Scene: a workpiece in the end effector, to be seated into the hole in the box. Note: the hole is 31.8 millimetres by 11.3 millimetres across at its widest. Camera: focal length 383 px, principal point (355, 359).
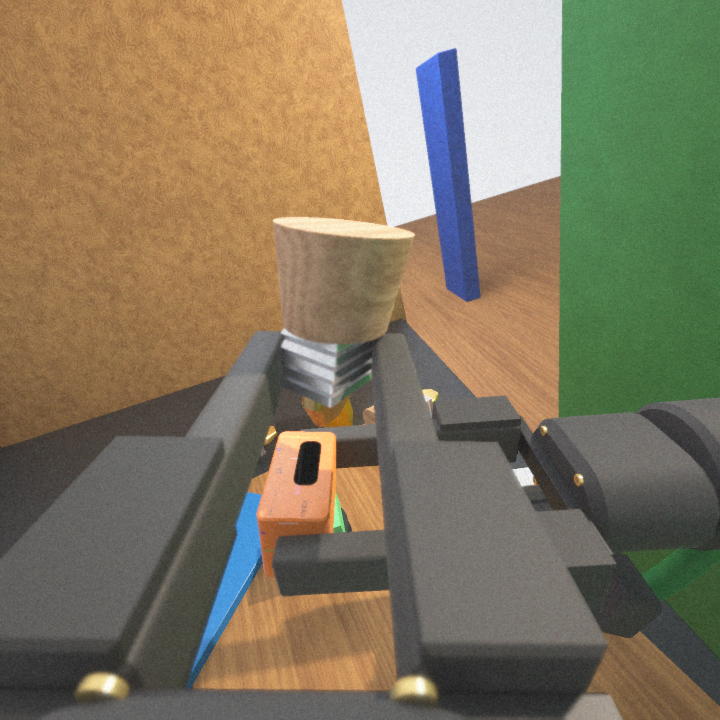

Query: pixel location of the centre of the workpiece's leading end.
(327, 418)
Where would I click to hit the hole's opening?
(308, 461)
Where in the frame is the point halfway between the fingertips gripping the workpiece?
(330, 354)
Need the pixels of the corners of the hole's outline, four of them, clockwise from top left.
(300, 440), (322, 441), (316, 485), (291, 485)
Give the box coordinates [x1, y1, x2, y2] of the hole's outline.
[291, 440, 322, 485]
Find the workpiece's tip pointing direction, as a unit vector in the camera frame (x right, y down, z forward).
[-0.11, 0.90, 0.41]
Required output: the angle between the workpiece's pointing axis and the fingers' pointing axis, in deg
90.1
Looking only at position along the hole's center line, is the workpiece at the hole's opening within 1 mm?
no
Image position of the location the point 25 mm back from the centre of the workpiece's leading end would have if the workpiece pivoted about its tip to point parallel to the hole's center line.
(326, 370)
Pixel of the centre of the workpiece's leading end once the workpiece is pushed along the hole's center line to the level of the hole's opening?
(328, 461)
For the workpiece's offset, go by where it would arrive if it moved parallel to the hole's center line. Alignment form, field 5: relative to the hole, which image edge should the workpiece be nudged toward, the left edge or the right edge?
Left edge
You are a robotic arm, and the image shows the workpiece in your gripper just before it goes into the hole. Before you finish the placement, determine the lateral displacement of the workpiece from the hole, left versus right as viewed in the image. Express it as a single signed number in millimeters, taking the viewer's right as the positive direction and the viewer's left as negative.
+9.6 mm
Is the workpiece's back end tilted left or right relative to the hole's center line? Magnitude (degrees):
5.5° right
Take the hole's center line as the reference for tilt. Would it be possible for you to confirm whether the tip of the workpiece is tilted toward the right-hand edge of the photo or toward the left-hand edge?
It is tilted toward the left-hand edge.
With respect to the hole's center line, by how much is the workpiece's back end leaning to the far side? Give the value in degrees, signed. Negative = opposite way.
1.3
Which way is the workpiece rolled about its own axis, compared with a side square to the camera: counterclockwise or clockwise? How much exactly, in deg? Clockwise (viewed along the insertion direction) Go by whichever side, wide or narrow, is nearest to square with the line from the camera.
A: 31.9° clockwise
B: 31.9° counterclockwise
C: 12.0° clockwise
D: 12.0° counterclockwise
A
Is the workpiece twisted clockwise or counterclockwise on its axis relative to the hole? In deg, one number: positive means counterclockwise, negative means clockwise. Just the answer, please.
-31.4
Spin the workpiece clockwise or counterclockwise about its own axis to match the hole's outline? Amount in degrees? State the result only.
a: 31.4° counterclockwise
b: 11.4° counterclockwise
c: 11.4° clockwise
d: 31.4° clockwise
a
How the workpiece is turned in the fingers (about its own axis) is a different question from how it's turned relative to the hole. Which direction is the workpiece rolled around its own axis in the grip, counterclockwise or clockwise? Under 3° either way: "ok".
clockwise
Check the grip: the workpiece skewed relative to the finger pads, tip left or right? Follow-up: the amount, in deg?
5.4° left
